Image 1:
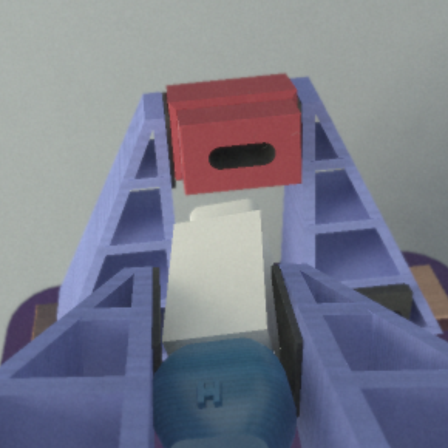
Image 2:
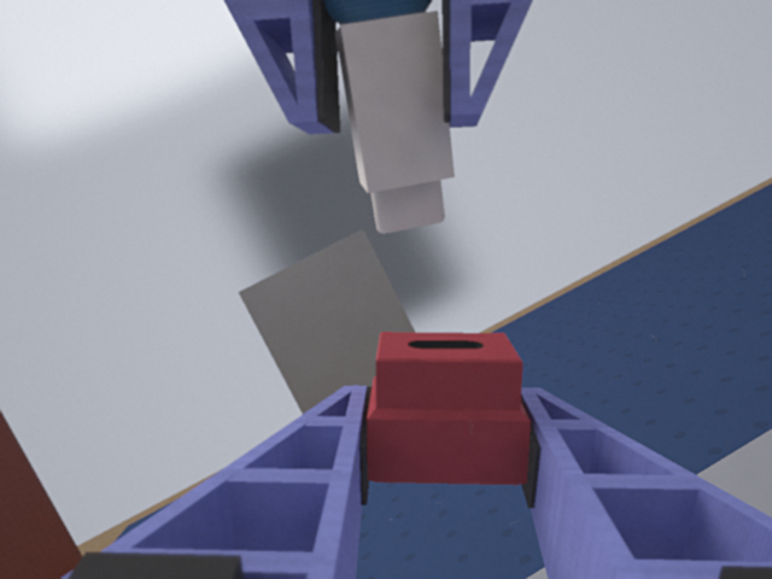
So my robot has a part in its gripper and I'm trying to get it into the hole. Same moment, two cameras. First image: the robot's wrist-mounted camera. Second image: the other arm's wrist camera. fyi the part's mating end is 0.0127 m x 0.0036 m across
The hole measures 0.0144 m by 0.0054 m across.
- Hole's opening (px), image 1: (242, 156)
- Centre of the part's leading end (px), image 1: (224, 210)
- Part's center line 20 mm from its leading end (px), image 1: (223, 291)
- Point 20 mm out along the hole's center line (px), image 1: (258, 201)
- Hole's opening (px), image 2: (445, 344)
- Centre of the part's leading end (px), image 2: (411, 225)
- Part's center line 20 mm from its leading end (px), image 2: (395, 110)
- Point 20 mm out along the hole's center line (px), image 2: (448, 239)
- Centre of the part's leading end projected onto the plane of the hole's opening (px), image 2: (410, 343)
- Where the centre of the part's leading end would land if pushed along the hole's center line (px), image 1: (210, 158)
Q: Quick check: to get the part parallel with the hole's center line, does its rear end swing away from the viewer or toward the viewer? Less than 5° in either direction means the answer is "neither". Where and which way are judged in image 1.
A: Toward
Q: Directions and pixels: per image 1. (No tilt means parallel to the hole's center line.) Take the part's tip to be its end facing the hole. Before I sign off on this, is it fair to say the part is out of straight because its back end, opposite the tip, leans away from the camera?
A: Yes
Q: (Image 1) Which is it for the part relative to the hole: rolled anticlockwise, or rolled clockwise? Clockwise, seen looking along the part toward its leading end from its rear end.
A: Anticlockwise
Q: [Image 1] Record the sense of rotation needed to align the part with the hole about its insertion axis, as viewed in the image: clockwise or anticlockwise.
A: clockwise
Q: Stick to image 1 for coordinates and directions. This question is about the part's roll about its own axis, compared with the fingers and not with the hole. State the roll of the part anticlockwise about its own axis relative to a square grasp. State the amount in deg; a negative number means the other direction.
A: 15
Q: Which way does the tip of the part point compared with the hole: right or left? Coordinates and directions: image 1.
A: Right
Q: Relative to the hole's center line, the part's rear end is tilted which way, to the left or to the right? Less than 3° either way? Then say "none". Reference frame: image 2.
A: Left
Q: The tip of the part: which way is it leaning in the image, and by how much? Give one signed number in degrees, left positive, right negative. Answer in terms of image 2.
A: -8°
